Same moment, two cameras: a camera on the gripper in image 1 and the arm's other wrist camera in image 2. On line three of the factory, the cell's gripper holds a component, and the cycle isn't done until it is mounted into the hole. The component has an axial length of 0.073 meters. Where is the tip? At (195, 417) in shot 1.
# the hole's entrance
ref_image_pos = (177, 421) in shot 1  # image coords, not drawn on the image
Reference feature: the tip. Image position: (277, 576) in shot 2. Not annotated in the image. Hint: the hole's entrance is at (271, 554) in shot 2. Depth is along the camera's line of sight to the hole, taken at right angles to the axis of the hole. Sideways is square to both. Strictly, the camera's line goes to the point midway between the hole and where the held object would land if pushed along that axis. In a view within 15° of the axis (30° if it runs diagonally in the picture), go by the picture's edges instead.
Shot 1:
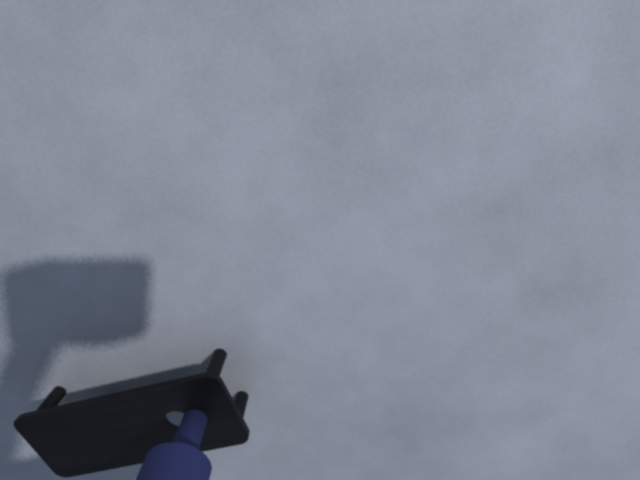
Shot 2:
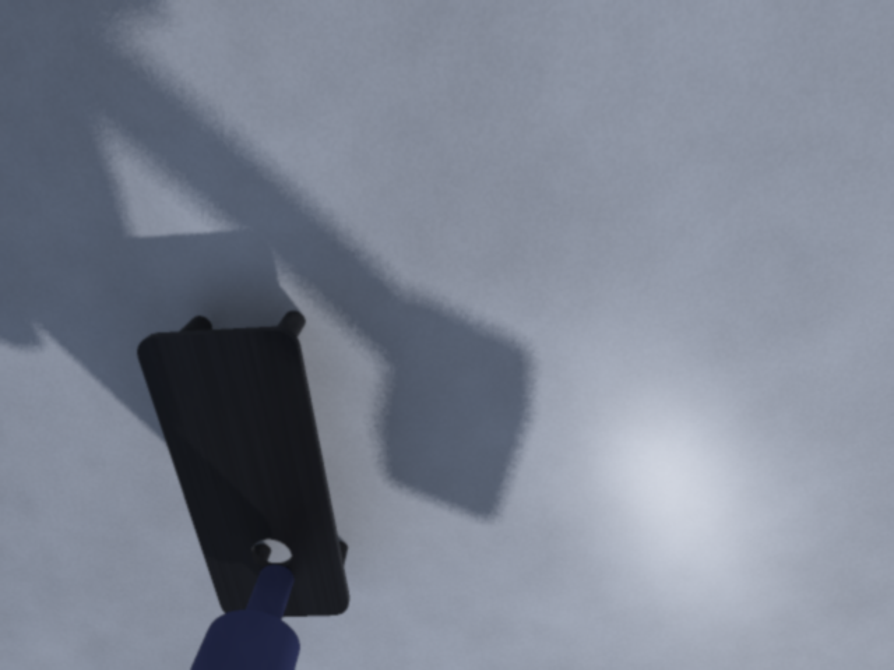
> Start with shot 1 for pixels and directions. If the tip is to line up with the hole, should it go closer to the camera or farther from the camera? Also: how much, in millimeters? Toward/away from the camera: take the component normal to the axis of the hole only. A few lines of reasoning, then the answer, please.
Shot 1: tip at (195, 417), hole at (177, 421)
Shot 2: tip at (277, 576), hole at (271, 554)
Let g be the gap along the axis, d the offset away from shot 1's camera, and s the offset to the right in shot 1
s ≈ 5.2 mm
In shot 1 it looks -2.7 mm out along the axis: 0.79 g + 0.61 d - 0.01 s = -2.7
In shot 2 it looks 3.2 mm across the axis (right is positive): -0.97 d - 0.23 s = 3.2
Solving: g = 0.1 mm, d = -4.5 mm
So: Farther, 4.5 mm
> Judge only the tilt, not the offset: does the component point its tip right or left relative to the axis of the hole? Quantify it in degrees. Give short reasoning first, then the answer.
Tip at (195, 417)
20 mm back along its center line: (176, 472)
If it were straight, that would be at (175, 472)
The difference has a component of 0.6 px right
At about 3.38 px/mm, that's 0.6 / 3.38 = 0.2 mm
Its back end leans asin(0.2 / 20) = 1° that way, so its tip points left
So: Left, 1°
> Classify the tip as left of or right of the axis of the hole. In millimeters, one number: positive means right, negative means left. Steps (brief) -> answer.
Tip at (195, 417), hole at (177, 421)
Gap along the axis ≈ 0.2 mm
Pushed straight in, it lands at (195, 417)
Its miss has a component of 15.4 px right
Scale that way ≈ 2.94 px/mm
Offset = 15.4 / 2.94 = 5.2 mm
So: +5.2
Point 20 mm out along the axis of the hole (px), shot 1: (155, 476)
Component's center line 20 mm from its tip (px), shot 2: (249, 652)
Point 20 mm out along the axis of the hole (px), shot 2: (242, 628)
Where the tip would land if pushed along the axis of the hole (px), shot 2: (277, 576)
